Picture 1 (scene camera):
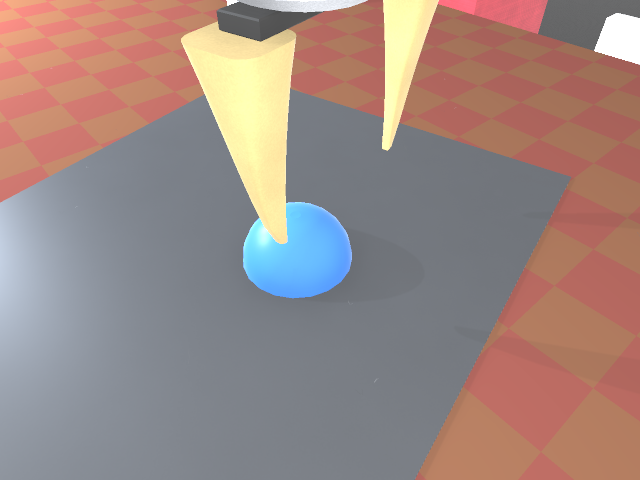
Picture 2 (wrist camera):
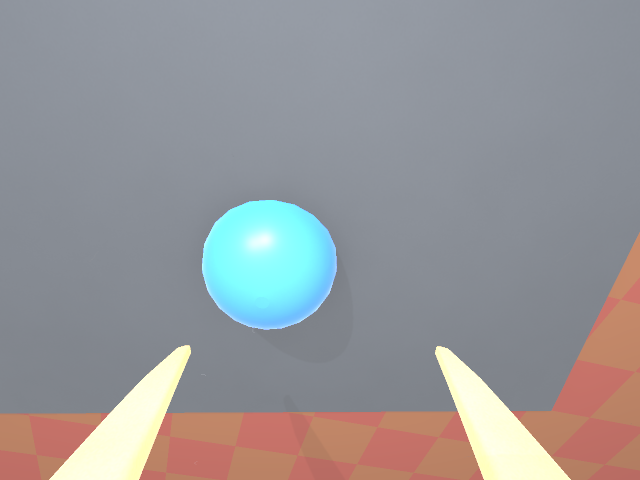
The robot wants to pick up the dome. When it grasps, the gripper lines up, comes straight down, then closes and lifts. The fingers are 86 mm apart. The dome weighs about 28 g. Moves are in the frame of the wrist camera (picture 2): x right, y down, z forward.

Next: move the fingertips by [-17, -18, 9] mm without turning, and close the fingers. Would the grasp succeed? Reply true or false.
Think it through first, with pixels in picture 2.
Open fingertips: [154, 294] and [382, 296]
Their height above the table: 21 mm
Way in: clear.
The fingers overlap it by 7 mm from their tips.
They meet a corner or a slope.
That's too steep for friction to hold.
Answer: false

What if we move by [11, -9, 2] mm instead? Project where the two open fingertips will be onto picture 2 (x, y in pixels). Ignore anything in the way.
[222, 322] and [463, 323]

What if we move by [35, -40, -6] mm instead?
[288, 233] and [544, 235]

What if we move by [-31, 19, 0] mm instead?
[100, 403] and [346, 403]

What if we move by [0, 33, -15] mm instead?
[171, 473] and [452, 473]
